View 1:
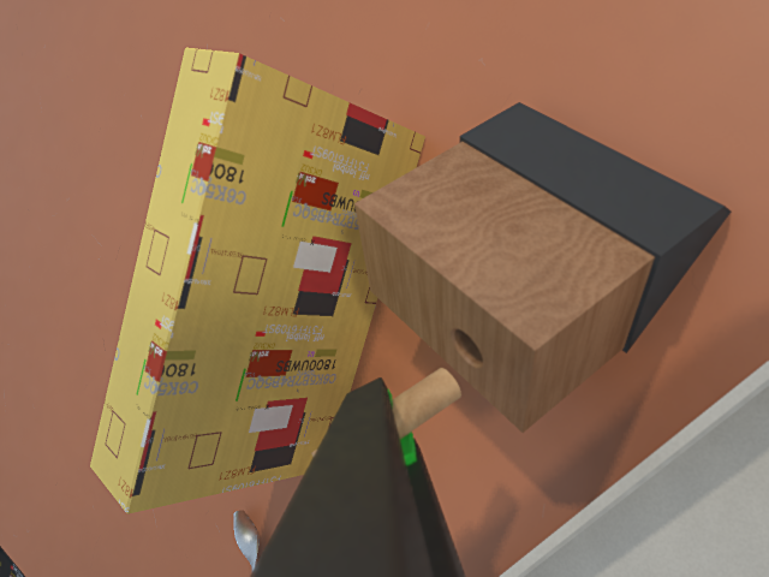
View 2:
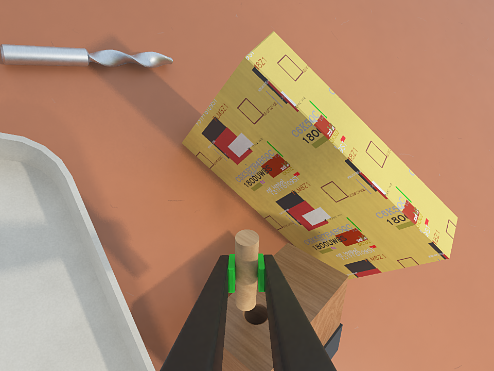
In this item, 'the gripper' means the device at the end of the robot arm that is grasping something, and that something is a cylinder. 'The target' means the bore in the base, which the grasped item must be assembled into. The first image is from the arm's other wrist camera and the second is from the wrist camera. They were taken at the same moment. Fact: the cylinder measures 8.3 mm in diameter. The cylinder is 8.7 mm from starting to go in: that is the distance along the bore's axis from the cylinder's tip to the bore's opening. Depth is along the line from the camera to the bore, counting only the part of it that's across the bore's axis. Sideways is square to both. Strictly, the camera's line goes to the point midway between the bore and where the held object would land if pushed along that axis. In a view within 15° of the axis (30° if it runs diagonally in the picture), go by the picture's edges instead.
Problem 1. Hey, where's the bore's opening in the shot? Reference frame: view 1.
[466, 348]

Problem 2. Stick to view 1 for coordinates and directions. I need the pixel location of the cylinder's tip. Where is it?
[449, 383]

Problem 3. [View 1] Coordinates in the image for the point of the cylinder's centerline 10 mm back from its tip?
[416, 405]

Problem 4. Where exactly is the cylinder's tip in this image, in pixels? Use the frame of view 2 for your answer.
[245, 302]

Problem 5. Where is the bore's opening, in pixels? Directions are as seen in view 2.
[256, 312]

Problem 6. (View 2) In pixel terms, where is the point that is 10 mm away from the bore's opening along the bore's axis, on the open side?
[255, 297]

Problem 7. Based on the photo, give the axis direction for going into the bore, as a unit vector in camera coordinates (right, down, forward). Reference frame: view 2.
[0.04, 0.82, 0.57]

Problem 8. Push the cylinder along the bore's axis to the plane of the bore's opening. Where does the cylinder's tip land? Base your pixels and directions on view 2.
[246, 315]

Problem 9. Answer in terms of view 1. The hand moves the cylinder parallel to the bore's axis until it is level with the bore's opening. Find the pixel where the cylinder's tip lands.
[476, 362]

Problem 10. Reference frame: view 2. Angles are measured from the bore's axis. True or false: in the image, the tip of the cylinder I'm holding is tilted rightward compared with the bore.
False

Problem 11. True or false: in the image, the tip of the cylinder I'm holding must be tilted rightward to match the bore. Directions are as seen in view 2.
True

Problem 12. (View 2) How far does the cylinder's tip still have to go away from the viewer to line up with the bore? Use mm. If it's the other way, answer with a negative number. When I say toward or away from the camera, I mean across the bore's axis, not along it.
1

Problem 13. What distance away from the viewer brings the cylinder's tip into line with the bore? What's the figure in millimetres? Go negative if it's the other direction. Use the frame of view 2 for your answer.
1

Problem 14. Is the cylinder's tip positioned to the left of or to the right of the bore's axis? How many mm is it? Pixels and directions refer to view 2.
left, 4 mm

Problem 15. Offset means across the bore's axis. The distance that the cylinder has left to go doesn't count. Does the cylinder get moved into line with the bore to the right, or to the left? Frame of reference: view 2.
right

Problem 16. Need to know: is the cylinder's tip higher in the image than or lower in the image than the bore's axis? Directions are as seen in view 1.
lower

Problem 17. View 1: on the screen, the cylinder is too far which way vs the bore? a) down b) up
a
